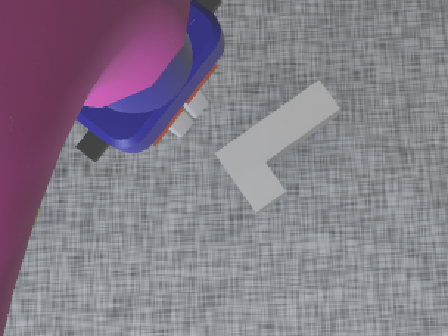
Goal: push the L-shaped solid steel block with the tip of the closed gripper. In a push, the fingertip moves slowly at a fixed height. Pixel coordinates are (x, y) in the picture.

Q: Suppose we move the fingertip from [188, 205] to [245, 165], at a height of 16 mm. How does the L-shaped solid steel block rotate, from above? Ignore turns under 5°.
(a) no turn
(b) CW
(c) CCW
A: a
